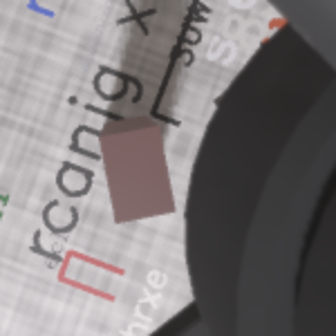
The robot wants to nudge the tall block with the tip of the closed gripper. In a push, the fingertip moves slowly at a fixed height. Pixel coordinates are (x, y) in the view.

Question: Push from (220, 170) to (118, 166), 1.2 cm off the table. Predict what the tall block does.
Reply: It slides, and turns clockwise by about 60° (seen from above).
